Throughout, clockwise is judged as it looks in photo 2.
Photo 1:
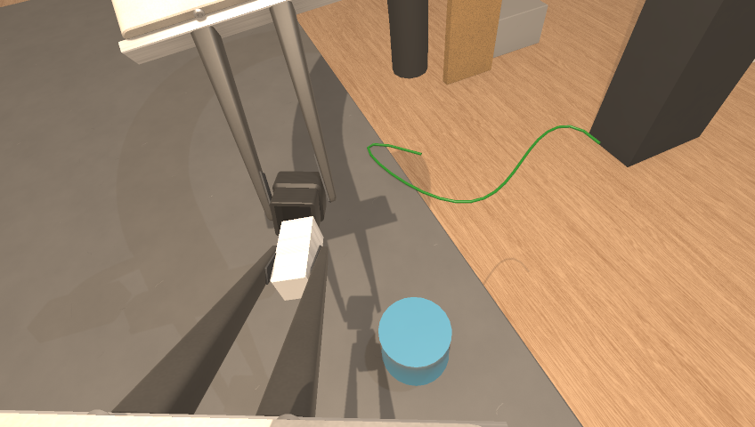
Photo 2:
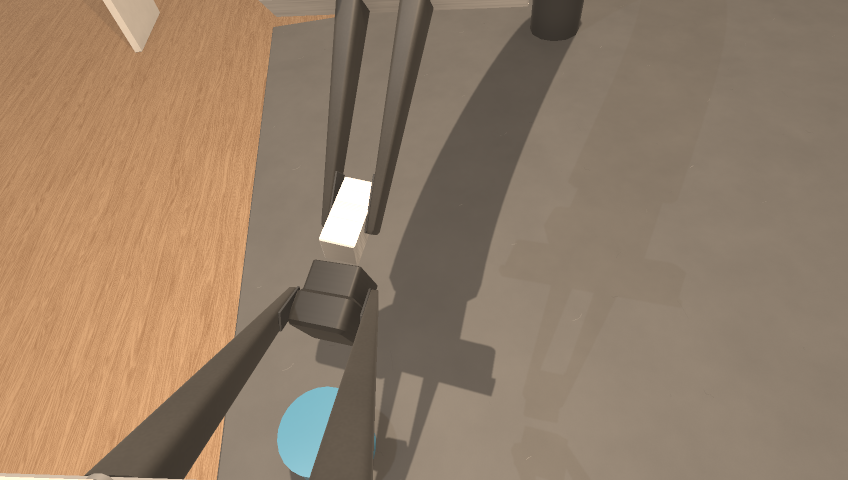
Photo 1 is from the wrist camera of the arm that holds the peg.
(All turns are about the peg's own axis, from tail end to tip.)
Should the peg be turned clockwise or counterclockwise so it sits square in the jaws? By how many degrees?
13° counterclockwise
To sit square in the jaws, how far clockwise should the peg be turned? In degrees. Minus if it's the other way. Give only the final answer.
-13
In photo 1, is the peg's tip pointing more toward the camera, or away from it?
Away
